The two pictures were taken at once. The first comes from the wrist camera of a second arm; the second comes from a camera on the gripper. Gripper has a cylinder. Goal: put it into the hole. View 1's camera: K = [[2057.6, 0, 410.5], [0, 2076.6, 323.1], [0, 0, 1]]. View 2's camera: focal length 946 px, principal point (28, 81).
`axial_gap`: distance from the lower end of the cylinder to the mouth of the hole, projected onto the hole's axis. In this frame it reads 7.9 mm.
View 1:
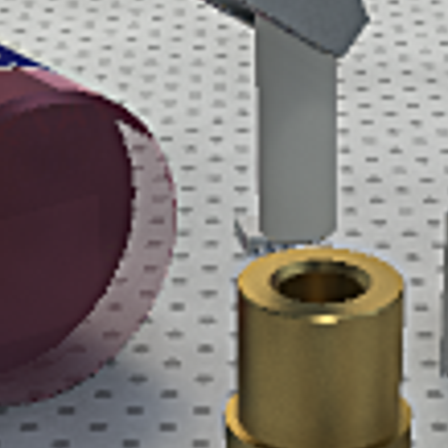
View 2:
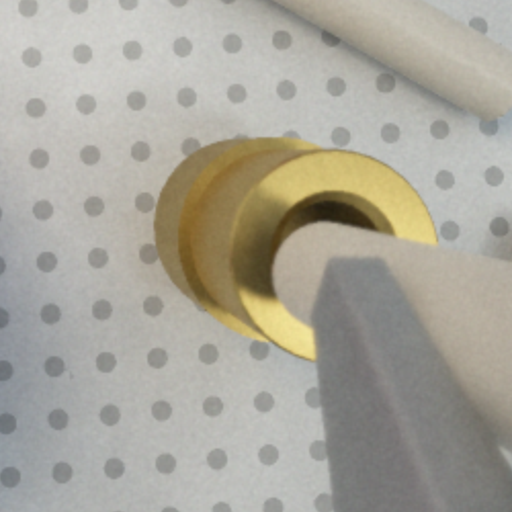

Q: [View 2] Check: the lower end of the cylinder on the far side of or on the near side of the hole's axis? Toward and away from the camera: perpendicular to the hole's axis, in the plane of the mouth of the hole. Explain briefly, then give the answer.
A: View 2: tip at (324, 275), hole at (335, 256)
View 1: tip at (297, 231), hole at (320, 281)
Let g be the gap along the axis, d the offset away from view 2's camera, and s the offset downward in view 2
s ≈ 2.7 mm
In view 2 it looks -0.7 mm out along the axis: 0.35 g + 0.94 d - 0.03 s = -0.7
In view 1 it looks 8.1 mm out along the axis: 0.91 g - 0.39 d - 0.17 s = 8.1
Solving: g = 7.9 mm, d = -3.6 mm
Final answer: Near side

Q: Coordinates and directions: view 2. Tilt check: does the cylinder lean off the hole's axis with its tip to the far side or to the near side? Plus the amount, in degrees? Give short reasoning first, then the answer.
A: Tip at (324, 275)
30 mm back along its center line: (425, 316)
If it were straight, that would be at (437, 317)
The difference has a component of 11.3 px to the near side
At about 10.85 px/mm, that's 11.3 / 10.85 = 1.0 mm
Its rear end leans asin(1.0 / 30) = 2° that way, so its tip points to the far side
Final answer: Far side, 2°
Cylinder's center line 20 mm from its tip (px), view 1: (296, 116)
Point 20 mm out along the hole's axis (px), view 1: (322, 169)
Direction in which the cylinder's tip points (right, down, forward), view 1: [-0.01, 0.91, 0.42]
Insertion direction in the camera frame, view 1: [-0.03, 0.90, 0.44]
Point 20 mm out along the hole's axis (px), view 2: (400, 276)
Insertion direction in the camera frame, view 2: [-0.03, 0.07, 1.00]
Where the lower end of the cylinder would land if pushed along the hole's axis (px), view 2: (303, 267)
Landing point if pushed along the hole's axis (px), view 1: (297, 275)

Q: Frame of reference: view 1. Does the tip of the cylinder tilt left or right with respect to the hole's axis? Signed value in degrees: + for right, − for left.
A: 1

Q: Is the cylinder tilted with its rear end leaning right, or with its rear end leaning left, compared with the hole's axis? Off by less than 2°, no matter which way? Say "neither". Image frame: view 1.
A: neither

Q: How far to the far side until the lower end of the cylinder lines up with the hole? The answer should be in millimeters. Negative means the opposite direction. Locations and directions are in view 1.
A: -2.2

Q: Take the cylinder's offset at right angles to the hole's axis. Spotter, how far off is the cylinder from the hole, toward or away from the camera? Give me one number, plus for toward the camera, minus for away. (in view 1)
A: -2.2 mm
